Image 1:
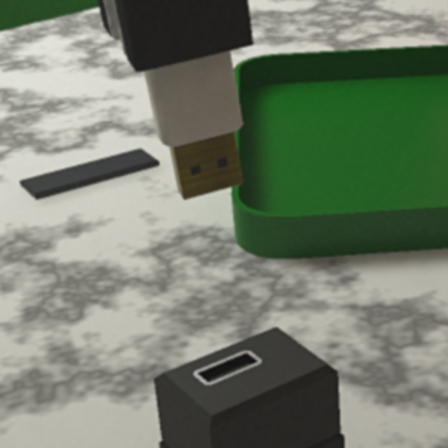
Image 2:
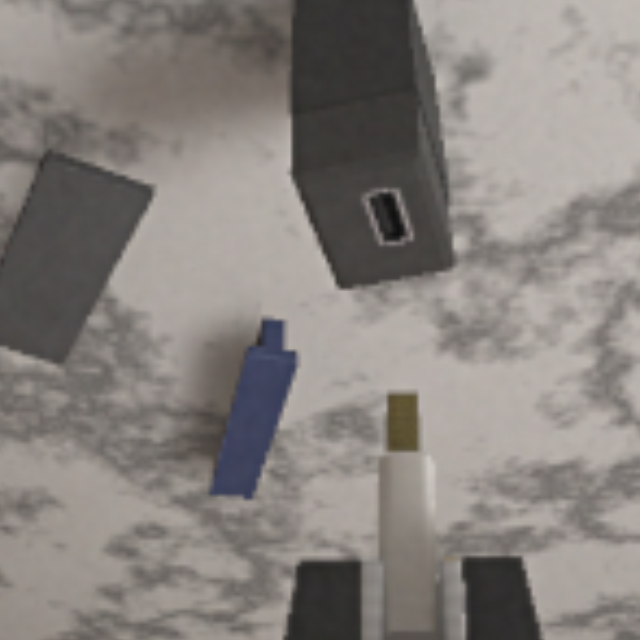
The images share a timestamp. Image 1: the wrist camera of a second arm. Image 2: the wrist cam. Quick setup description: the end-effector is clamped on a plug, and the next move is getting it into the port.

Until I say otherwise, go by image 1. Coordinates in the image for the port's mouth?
(227, 367)
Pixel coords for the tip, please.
(210, 188)
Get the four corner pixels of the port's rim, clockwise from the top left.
(196, 373), (246, 352), (258, 361), (208, 383)
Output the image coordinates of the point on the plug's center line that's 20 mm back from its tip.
(193, 93)
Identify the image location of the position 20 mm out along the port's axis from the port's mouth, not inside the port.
(220, 284)
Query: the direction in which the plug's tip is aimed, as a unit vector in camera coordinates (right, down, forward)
[0.09, 0.87, 0.49]
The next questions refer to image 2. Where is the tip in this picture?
(401, 416)
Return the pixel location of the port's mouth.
(388, 217)
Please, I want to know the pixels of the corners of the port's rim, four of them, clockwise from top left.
(366, 195), (393, 190), (409, 237), (383, 243)
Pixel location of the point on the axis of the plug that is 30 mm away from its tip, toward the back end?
(407, 591)
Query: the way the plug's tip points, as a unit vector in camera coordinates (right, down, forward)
[0.00, -0.62, 0.78]
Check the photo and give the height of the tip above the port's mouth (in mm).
41.4 mm
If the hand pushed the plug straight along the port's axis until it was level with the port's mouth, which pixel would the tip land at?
(388, 217)
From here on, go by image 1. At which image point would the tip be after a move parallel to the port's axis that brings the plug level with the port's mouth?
(227, 367)
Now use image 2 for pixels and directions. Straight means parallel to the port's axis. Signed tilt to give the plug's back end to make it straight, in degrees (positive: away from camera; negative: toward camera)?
+5°
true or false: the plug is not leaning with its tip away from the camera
false
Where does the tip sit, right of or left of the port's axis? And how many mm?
0.0 mm
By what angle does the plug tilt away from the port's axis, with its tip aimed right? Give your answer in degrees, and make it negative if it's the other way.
+1
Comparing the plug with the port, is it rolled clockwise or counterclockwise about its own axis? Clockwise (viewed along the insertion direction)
Clockwise
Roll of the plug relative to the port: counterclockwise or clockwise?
Clockwise
